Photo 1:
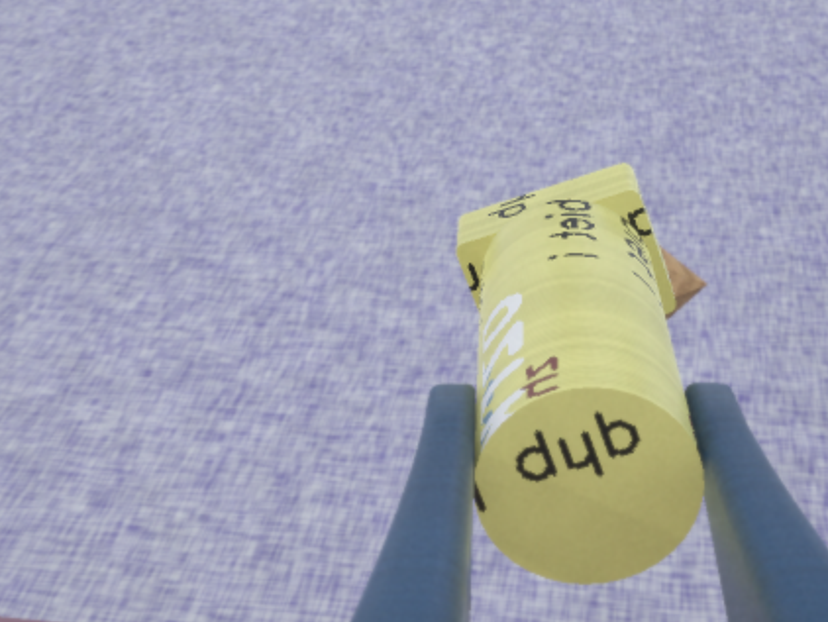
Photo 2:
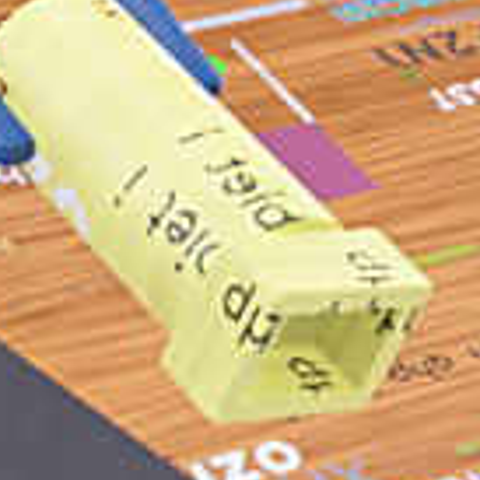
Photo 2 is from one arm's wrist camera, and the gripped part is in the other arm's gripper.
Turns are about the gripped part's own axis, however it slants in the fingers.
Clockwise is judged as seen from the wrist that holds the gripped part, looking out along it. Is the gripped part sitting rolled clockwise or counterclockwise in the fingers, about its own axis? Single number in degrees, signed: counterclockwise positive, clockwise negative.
19
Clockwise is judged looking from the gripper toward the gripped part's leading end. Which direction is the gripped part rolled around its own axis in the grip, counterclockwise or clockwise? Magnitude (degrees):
19° counterclockwise
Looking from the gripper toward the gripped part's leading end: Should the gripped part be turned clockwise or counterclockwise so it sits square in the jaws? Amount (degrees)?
19° clockwise
